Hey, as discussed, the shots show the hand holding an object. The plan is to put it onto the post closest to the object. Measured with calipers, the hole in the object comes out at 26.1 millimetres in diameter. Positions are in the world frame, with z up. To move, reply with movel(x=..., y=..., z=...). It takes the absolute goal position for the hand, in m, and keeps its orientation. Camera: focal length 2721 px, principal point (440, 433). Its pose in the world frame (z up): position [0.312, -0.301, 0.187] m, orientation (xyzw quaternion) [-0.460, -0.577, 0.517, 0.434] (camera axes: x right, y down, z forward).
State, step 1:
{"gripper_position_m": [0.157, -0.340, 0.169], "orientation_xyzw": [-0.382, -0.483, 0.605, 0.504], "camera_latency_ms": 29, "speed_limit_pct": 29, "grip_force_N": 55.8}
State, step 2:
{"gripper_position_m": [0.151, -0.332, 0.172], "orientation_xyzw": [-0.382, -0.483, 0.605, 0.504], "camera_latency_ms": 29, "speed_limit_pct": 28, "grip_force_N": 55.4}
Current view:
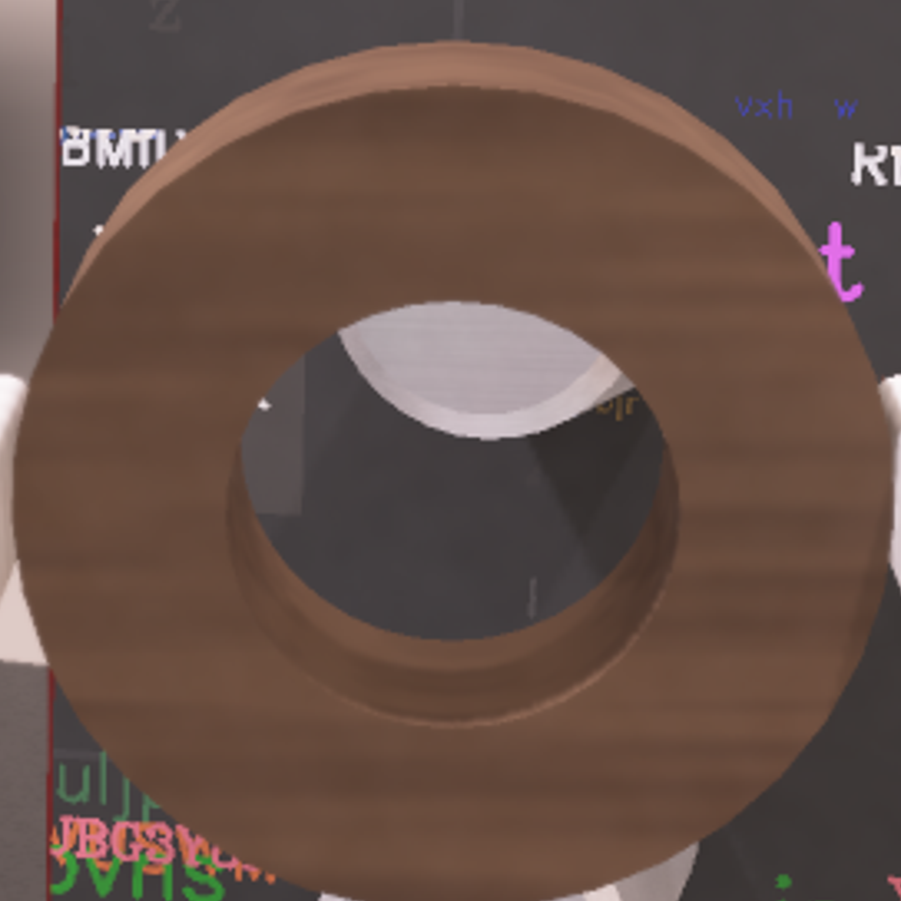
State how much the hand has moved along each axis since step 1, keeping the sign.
[-0.006, 0.008, 0.003]

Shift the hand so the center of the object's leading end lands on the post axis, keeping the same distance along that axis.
movel(x=0.151, y=-0.337, z=0.182)
